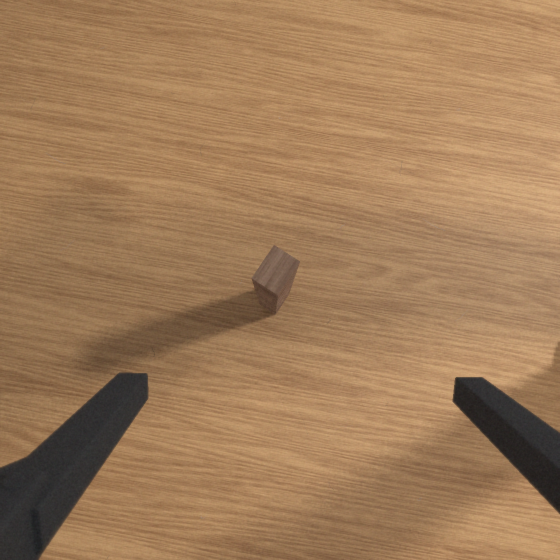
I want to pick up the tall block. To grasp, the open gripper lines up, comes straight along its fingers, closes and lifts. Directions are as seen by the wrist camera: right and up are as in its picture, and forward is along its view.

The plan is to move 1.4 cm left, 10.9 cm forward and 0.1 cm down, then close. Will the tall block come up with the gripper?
No

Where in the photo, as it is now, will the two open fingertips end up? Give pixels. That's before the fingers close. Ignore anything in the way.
(188, 336) and (347, 339)

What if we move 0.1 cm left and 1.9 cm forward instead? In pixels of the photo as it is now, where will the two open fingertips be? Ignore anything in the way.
(164, 371) and (428, 374)

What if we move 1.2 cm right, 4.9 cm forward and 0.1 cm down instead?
(214, 358) and (430, 361)
